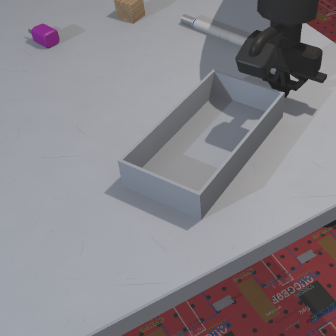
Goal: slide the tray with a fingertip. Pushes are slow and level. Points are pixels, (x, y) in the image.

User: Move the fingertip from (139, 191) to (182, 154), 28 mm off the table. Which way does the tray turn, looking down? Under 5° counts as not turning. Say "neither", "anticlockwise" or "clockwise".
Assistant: neither
